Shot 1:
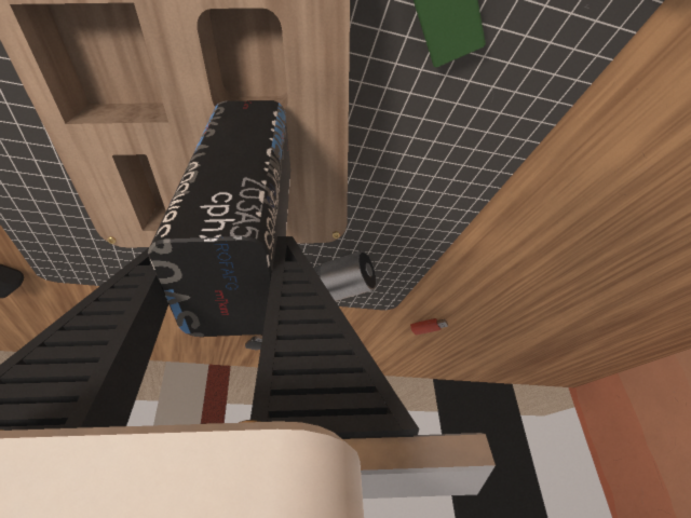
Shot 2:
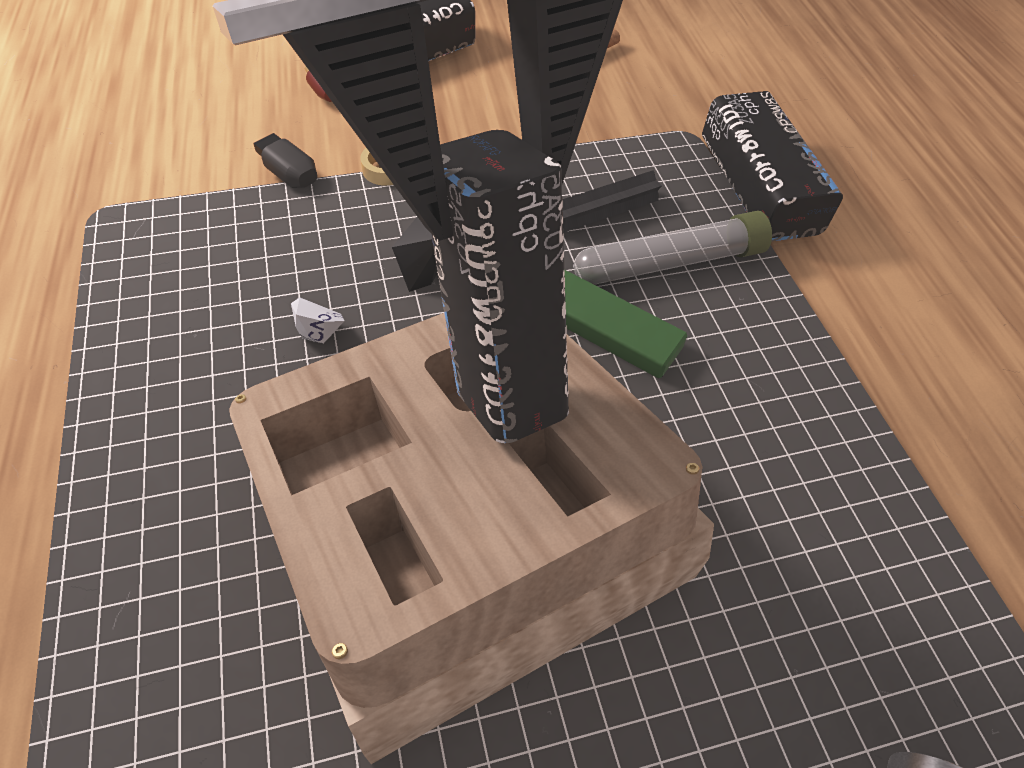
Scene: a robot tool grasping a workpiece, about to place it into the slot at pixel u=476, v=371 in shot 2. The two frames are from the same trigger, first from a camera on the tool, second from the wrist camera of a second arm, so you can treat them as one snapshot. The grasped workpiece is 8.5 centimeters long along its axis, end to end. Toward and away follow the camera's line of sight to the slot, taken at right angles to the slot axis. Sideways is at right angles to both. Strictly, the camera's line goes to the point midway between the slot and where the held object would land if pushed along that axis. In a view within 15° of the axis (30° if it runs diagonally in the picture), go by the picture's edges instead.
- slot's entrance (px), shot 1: [245, 66]
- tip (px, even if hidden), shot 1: [254, 143]
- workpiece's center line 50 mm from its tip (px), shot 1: [238, 213]
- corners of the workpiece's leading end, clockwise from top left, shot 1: [213, 102], [283, 100], [290, 179], [229, 181]
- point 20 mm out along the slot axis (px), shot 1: [236, 83]
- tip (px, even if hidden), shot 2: [511, 401]
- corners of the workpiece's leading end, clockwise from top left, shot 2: [454, 387], [521, 360], [572, 415], [500, 447]
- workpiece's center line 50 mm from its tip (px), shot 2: [499, 274]
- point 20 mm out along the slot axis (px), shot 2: [468, 328]
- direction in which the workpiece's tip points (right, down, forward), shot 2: [0.08, 0.76, 0.65]
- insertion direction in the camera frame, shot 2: [0.10, 0.76, 0.65]
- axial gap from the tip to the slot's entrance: 6.0 mm
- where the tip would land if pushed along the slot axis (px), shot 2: [513, 414]
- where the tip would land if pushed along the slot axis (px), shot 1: [256, 137]

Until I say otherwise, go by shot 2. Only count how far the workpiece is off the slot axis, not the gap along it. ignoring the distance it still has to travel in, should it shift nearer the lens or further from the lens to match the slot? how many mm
further from the lens, 25.9 mm

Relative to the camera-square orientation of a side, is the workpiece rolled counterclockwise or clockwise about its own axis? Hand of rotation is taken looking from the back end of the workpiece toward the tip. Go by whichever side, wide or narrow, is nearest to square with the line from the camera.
counterclockwise

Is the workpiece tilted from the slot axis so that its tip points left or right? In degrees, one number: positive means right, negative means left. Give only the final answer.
-1
